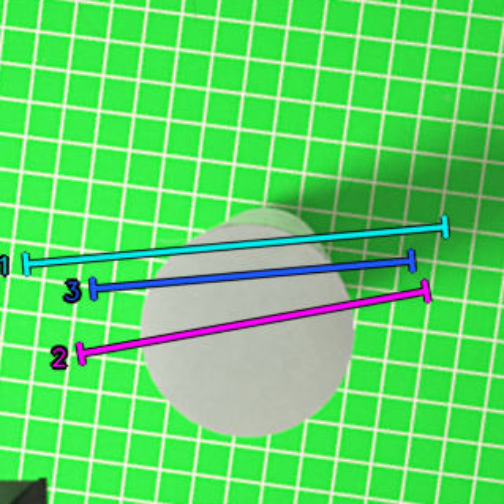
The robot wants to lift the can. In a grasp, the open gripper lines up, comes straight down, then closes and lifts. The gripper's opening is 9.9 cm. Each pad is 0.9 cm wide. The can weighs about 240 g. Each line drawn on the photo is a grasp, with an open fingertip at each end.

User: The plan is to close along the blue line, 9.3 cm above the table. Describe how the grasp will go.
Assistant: It's held firmly, and lifts cleanly.
